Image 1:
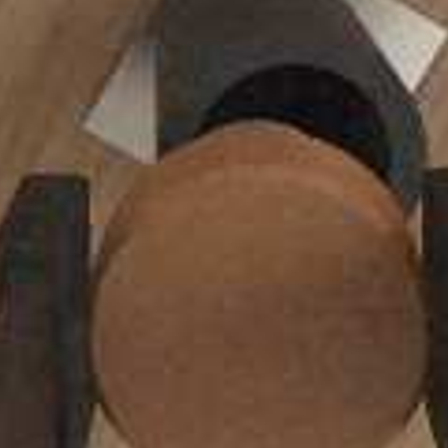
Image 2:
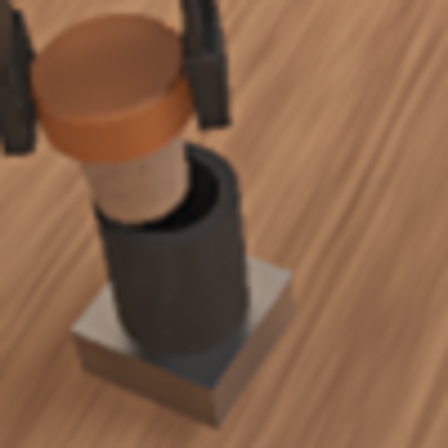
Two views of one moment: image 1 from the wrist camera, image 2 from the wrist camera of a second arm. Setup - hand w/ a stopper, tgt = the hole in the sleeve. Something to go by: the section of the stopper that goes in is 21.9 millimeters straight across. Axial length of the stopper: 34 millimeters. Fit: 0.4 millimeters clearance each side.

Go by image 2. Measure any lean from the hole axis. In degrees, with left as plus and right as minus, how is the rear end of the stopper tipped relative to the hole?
+4°
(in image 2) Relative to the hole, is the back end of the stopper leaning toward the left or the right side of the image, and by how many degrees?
Toward the left side, 4 degrees
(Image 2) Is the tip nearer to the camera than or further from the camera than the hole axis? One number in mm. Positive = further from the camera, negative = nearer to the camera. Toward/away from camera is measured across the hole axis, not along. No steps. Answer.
-2.4
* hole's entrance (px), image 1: [292, 161]
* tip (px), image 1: [255, 205]
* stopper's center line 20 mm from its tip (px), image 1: [257, 277]
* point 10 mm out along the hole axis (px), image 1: [302, 190]
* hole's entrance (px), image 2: [165, 192]
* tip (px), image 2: [140, 186]
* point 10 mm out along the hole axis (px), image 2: [160, 158]
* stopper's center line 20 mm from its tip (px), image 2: [120, 114]
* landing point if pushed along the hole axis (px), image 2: [143, 205]
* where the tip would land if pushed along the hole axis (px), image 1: [252, 188]
